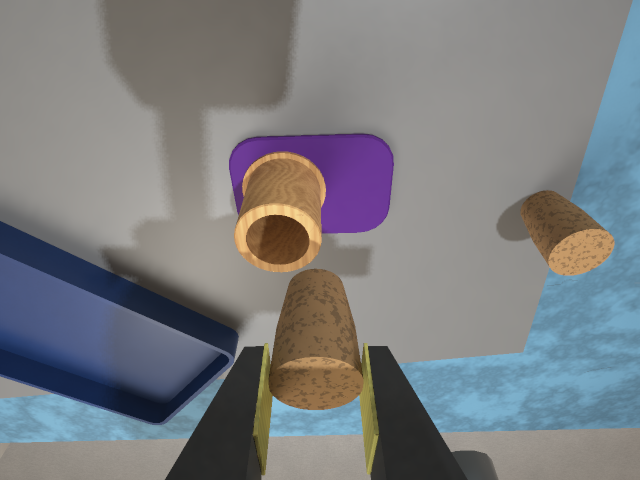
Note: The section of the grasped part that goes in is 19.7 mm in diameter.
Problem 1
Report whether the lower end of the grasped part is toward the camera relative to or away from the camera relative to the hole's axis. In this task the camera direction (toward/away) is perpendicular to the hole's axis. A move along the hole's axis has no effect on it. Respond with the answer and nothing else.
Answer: Away

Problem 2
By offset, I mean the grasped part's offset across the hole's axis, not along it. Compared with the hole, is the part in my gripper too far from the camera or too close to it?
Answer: It's too far from the camera.

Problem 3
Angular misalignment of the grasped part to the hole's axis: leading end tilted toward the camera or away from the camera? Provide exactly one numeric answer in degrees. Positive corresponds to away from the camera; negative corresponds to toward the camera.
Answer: 0.0
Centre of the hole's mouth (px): (277, 241)
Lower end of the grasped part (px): (315, 289)
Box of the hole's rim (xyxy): [245, 214, 309, 264]
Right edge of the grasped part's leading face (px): (343, 290)
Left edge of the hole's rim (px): (246, 239)
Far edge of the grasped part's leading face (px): (313, 308)
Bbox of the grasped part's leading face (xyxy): [288, 268, 343, 308]
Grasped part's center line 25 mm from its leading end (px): (316, 368)
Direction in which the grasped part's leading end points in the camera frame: [-0.01, -0.61, 0.79]
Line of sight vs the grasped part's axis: 45.4°
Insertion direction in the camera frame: [-0.01, -0.61, 0.79]
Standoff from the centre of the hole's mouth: 19 mm
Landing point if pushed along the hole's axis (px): (315, 246)
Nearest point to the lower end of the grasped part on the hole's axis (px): (272, 283)
